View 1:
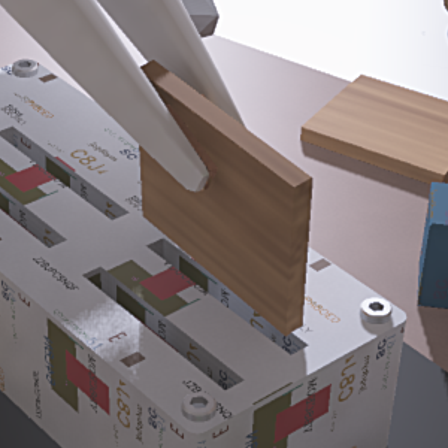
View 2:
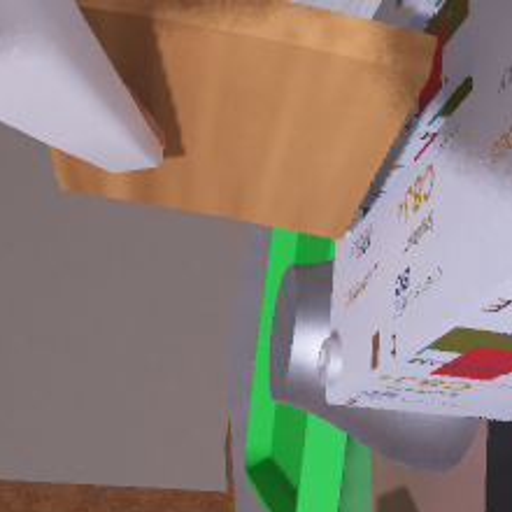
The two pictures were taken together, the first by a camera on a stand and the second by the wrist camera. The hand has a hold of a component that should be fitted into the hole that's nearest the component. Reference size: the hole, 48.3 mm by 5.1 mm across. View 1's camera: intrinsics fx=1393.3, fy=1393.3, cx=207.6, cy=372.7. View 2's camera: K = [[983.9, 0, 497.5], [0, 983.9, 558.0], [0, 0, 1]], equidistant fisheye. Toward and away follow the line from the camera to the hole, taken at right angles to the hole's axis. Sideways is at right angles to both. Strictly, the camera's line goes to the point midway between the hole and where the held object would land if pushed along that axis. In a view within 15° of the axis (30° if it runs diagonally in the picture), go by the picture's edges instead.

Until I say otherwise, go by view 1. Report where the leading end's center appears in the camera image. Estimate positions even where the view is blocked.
(219, 269)
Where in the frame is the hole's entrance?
(224, 293)
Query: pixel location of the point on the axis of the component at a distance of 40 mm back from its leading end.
(220, 122)
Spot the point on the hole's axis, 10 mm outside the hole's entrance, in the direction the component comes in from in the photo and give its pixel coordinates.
(225, 255)
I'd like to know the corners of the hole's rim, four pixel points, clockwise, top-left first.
(145, 245), (163, 237), (309, 345), (290, 355)
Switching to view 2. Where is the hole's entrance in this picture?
(398, 158)
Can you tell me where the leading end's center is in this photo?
(381, 155)
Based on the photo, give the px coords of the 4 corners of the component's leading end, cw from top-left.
(438, 36), (430, 76), (342, 240), (348, 210)
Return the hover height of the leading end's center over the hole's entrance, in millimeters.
3.3 mm
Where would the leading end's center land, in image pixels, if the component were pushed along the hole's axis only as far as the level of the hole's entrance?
(407, 160)
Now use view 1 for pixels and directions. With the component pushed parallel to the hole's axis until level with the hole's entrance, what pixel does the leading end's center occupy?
(219, 281)
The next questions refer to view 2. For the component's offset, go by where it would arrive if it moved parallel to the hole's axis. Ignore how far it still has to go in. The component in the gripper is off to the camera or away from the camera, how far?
To the camera, 4.2 mm.
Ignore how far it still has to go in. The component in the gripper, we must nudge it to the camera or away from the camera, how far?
Away from the camera, 4.2 mm.
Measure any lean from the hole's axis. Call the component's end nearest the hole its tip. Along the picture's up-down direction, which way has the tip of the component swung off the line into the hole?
Downward
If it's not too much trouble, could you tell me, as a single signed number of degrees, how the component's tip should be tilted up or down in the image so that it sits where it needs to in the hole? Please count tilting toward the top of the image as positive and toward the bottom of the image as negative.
+3.5°
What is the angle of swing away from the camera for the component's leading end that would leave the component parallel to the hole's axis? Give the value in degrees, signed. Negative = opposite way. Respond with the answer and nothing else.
7.1
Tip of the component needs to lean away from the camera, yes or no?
Yes
